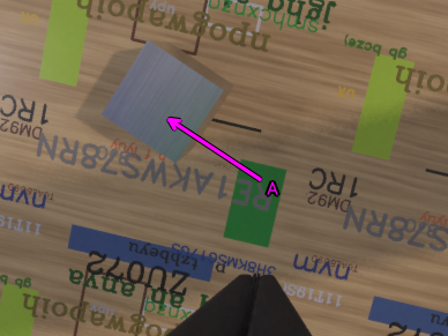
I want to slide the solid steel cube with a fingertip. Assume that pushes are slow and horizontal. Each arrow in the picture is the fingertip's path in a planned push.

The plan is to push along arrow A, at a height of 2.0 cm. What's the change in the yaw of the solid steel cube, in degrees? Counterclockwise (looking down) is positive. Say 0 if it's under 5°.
-31
